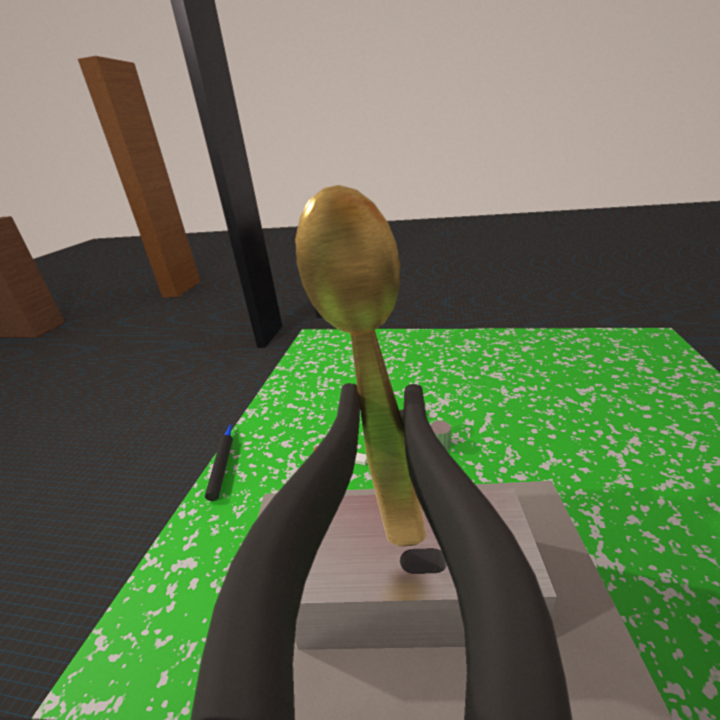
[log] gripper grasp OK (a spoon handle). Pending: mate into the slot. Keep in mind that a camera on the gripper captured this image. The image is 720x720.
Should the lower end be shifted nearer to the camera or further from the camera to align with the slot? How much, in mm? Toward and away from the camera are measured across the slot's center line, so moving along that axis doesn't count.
0 mm
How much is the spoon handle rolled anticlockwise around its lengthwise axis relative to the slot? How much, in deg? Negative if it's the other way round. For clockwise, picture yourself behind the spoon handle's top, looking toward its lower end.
-1
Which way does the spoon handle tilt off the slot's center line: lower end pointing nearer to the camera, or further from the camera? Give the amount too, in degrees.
further, 1 degree
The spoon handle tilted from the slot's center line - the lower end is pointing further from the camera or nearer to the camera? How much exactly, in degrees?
further, 1 degree
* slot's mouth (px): (423, 560)
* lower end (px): (407, 541)
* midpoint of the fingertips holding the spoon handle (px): (381, 402)
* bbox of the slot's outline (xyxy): [399, 548, 447, 573]
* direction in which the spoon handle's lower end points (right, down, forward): [0.19, 0.85, 0.49]
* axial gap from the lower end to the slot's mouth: 13 mm
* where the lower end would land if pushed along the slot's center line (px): (408, 560)
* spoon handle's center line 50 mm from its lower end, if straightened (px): (402, 451)
